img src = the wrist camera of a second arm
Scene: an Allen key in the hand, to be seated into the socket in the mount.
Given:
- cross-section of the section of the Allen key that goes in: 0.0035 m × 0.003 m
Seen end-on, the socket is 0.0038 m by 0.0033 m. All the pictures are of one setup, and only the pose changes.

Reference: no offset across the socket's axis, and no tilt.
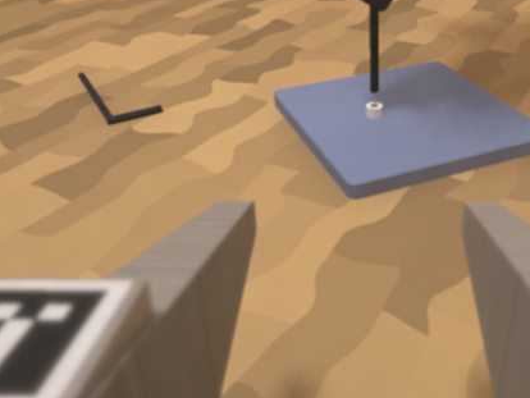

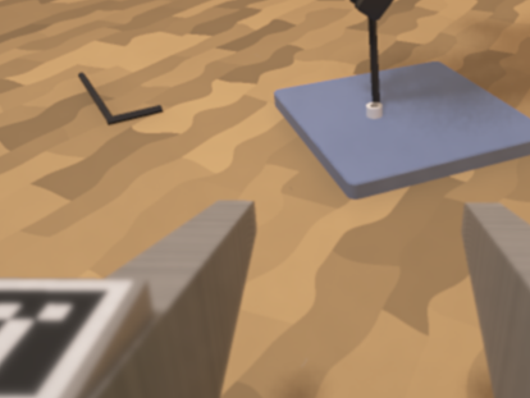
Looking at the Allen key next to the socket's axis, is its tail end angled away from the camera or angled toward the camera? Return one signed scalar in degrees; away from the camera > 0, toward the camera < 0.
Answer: 15
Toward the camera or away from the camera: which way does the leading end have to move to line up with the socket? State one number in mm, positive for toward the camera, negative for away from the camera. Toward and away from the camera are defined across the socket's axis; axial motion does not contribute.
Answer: -1.2
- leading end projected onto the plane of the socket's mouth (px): (376, 106)
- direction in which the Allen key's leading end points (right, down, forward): [0.05, 0.93, 0.37]

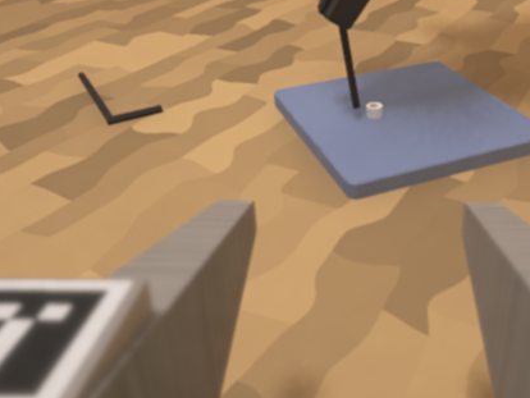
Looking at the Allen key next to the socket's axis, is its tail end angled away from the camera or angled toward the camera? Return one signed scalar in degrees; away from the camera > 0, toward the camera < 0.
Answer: 3
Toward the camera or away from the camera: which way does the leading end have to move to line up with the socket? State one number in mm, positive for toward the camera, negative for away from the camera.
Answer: -3.1
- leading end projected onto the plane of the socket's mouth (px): (356, 109)
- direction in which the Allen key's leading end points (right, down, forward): [0.16, 0.82, 0.54]

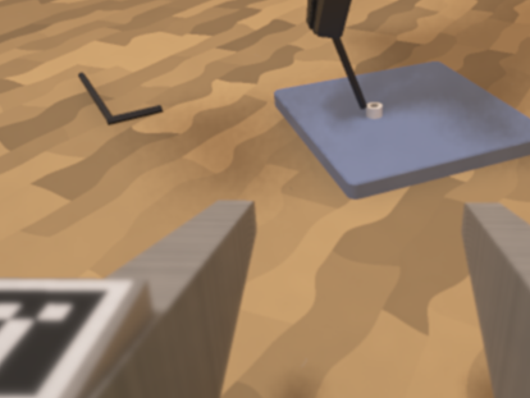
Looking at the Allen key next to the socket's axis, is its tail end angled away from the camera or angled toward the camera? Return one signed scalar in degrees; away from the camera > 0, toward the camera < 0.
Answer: -6
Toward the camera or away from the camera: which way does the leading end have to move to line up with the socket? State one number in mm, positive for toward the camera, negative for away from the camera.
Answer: -3.0
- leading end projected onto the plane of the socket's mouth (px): (363, 108)
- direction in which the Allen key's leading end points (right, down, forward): [0.33, 0.69, 0.64]

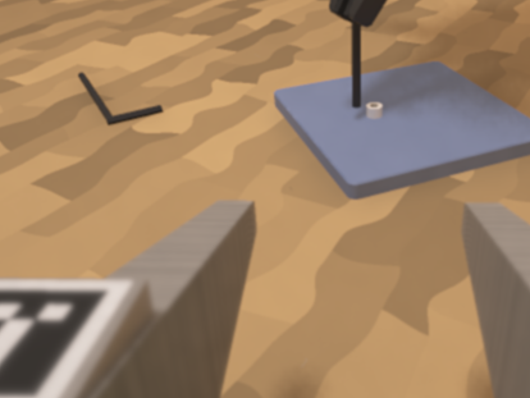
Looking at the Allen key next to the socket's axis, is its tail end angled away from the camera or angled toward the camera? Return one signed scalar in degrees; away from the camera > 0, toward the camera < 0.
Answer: 1
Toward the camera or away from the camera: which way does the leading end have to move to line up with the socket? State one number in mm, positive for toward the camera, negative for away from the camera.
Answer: -3.4
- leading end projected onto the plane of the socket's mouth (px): (356, 109)
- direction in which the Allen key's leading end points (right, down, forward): [0.00, 0.82, 0.57]
